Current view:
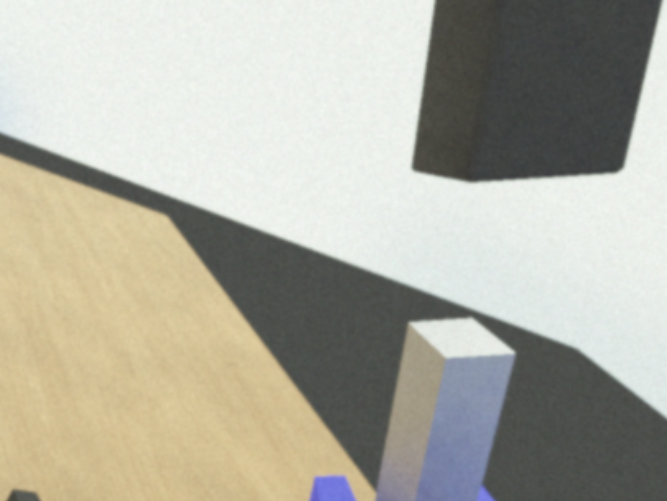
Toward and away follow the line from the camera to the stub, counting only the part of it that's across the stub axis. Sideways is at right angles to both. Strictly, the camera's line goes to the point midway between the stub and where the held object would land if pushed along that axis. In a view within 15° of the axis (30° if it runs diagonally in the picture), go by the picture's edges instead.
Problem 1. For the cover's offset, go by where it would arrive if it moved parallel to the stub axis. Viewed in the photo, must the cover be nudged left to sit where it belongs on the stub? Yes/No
Yes
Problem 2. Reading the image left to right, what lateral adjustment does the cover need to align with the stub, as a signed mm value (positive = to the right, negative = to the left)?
-0.7 mm
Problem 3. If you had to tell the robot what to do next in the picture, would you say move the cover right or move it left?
I'd say move it left.
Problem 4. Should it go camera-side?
No.
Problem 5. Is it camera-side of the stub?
Yes.
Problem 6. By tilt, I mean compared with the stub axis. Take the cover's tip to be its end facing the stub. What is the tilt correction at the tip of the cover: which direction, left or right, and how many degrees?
Left, 3°
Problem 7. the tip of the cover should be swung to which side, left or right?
left
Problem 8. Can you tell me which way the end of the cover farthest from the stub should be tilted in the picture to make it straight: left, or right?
Right
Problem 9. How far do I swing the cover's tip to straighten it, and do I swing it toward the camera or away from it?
7°, away from the camera
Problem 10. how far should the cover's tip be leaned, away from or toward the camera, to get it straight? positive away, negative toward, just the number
+7°
